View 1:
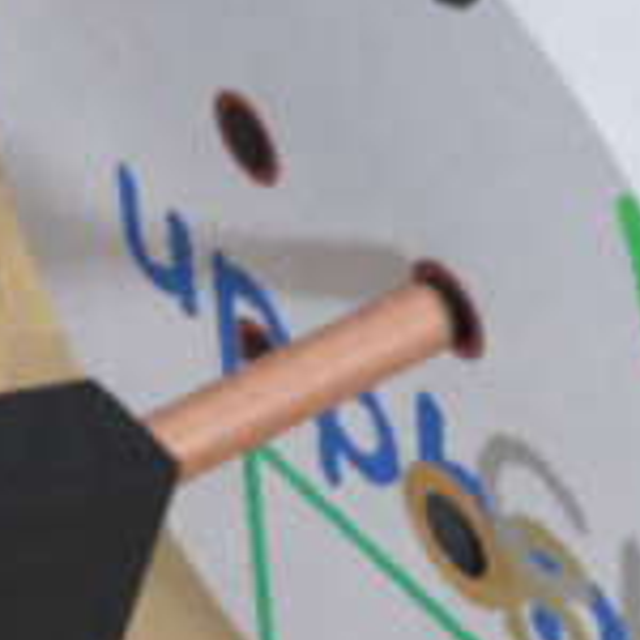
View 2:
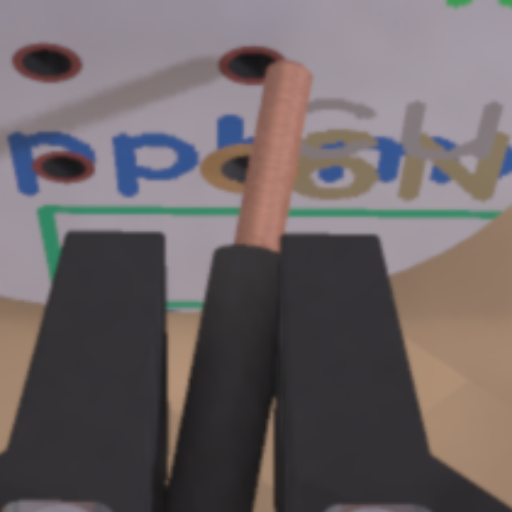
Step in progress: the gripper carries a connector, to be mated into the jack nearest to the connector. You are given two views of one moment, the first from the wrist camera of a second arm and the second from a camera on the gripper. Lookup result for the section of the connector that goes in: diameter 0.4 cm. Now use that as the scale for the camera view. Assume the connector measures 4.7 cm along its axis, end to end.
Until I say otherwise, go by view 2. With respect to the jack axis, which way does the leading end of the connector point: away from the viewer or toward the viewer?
toward

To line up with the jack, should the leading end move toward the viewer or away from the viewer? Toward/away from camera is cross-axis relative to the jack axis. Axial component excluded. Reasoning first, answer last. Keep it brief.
View 2: leading end at (291,67), jack at (253,65)
View 1: leading end at (439,310), jack at (448,309)
Let g be the gap along the axis, d the offset away from view 2's camera, and s the offset to the right in view 2
s ≈ 3.3 mm
In view 2 it looks 0.2 mm out along the axis: 0.83 g + 0.55 d - 0.01 s = 0.2
In view 1 it looks -0.2 mm across the axis (down is positive): 0.64 d + 0.77 s = -0.2
Solving: g = 3.1 mm, d = -4.3 mm
Answer: away

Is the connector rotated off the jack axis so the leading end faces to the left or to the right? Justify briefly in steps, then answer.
Leading end at (291,67)
30 mm back along its center line: (228,399)
If it were straight, that would be at (292,390)
The difference has a component of 64.3 px to the left
At about 12.67 px/mm, that's 64.3 / 12.67 = 5.1 mm
Its back end leans asin(5.1 / 30) = 10° that way, so its leading end points to the right
Answer: right

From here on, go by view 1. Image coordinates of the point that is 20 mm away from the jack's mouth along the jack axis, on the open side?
(144,489)

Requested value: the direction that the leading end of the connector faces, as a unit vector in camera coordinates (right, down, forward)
[0.86, -0.41, 0.29]

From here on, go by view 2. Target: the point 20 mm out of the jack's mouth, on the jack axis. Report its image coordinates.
(252,266)

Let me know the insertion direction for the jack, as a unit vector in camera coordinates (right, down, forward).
[0.01, -0.90, 0.44]

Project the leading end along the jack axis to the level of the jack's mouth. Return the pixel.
(290,38)

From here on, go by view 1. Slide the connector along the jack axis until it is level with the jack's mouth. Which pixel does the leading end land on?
(484,284)
